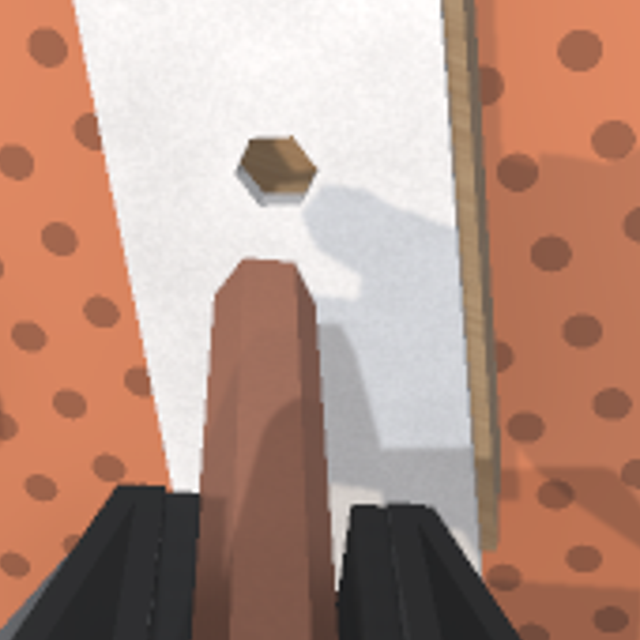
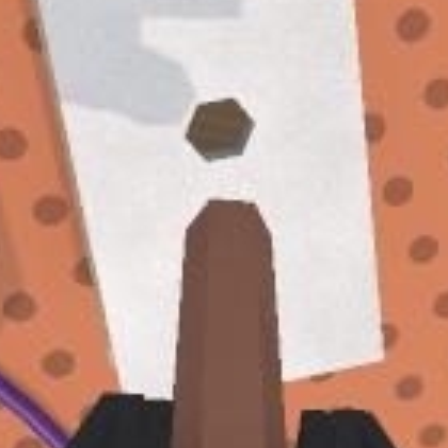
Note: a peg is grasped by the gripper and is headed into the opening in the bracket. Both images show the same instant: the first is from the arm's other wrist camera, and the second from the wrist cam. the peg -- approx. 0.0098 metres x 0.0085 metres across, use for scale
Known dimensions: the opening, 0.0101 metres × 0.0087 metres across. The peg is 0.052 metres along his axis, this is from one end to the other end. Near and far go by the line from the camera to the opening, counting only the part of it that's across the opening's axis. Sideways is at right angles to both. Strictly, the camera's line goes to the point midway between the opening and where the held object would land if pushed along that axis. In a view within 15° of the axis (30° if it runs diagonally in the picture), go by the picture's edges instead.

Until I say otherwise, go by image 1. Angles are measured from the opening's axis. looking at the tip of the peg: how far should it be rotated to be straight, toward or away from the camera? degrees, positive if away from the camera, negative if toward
-5°
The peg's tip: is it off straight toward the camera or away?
Away, by 5°.
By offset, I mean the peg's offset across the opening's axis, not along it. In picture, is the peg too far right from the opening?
Yes
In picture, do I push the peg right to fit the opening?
No
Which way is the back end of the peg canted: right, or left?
It's canted right.
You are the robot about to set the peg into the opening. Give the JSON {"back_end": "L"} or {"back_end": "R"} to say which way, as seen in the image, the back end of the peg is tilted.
{"back_end": "R"}
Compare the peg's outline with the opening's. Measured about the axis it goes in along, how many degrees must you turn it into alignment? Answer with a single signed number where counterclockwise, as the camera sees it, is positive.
+13 degrees
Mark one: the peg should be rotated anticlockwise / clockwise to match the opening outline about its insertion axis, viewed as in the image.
anticlockwise
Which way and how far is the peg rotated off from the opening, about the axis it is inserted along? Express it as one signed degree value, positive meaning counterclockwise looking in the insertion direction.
-13°
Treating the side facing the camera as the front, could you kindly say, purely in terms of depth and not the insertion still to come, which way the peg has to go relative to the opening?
Toward the back
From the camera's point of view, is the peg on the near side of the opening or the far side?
The near side.
